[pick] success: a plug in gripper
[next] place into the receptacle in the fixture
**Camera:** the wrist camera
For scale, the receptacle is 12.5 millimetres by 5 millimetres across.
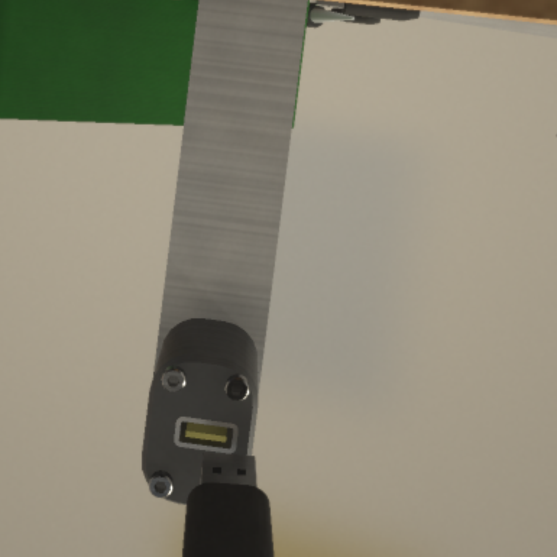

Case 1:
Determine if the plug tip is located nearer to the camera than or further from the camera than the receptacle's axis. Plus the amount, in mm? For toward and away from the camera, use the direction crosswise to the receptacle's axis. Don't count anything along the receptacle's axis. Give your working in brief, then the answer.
Tip at (228, 462), receptacle at (206, 435)
Gap along the axis ≈ 4.8 mm
Pushed straight in, it lands at (229, 448)
Its miss has a component of 11.4 px further from the camera
Scale that way ≈ 4.22 px/mm
Offset = 11.4 / 4.22 = 2.7 mm
Answer: Further, 2.7 mm
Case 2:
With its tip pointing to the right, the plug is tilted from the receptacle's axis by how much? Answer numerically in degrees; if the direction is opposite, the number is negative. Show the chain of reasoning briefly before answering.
Tip at (228, 462)
20 mm back along its center line: (228, 535)
If it were straight, that would be at (224, 532)
The difference has a component of 4.3 px to the right
At about 5.12 px/mm, that's 4.3 / 5.12 = 0.8 mm
Its rear end leans asin(0.8 / 20) = 2° that way, so its tip points to the left
Answer: -2
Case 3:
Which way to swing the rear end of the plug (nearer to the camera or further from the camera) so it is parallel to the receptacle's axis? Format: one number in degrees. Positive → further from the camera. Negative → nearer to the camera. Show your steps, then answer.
Tip at (228, 462)
20 mm back along its center line: (228, 535)
If it were straight, that would be at (224, 532)
The difference has a component of 2.2 px further from the camera
At about 5.04 px/mm, that's 2.2 / 5.04 = 0.4 mm
Its rear end leans asin(0.4 / 20) = 1° that way, so its tip points nearer to the camera
Answer: -1
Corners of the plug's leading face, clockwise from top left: (202, 451), (255, 455), (253, 474), (201, 470)
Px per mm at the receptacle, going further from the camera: 4.2
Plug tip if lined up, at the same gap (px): (204, 448)
